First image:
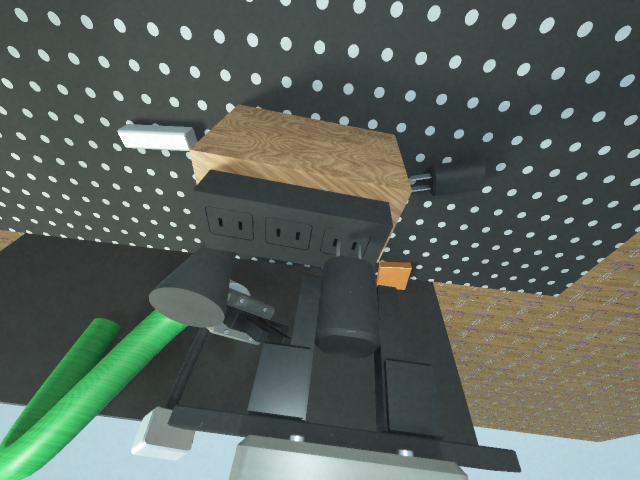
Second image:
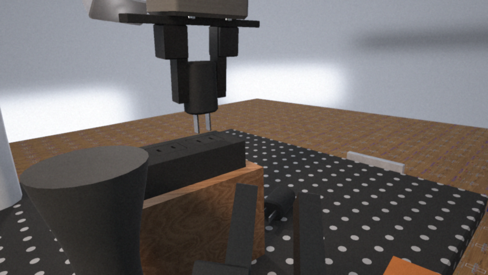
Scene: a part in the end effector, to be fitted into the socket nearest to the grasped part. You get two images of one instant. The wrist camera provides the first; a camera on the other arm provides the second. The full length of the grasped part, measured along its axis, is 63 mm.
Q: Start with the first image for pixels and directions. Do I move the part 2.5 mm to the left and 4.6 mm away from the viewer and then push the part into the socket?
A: No. Roll the part 3° clockwise, as seen from its rear end. Then make that move, and slide it straight in.
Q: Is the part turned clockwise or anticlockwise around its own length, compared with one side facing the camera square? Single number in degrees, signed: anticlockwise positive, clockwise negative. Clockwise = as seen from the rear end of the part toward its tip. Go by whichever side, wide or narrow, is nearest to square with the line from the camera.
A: -10
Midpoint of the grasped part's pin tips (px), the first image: (348, 246)
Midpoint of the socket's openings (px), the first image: (344, 244)
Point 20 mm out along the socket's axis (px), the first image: (343, 267)
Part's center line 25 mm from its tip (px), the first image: (347, 278)
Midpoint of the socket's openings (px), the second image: (204, 139)
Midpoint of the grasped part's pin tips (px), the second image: (203, 131)
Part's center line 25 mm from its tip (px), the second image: (201, 104)
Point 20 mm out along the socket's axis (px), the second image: (203, 118)
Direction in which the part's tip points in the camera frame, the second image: [0.03, 0.96, 0.28]
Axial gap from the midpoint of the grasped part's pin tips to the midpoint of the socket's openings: 6.4 mm
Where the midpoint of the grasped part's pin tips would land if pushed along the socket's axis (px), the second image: (203, 138)
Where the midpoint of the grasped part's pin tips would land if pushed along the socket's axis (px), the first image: (348, 239)
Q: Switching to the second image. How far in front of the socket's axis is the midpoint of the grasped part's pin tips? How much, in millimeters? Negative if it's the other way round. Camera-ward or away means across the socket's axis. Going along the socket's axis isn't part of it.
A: -5.1
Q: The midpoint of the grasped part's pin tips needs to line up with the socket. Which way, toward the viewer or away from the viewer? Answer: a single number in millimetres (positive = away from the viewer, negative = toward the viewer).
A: -5.1
